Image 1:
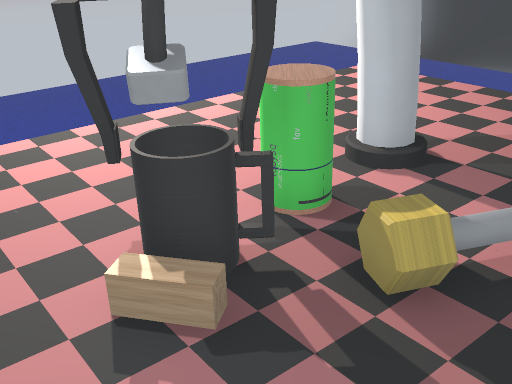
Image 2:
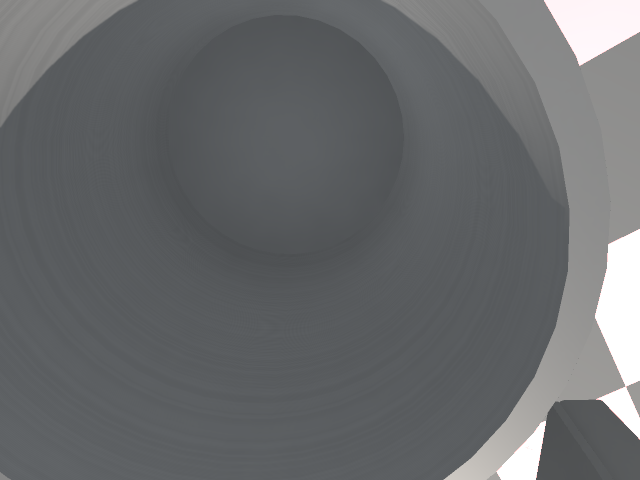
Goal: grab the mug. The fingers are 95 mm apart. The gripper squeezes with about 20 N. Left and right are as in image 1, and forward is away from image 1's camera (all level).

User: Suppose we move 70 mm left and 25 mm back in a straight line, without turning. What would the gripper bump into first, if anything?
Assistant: The mug
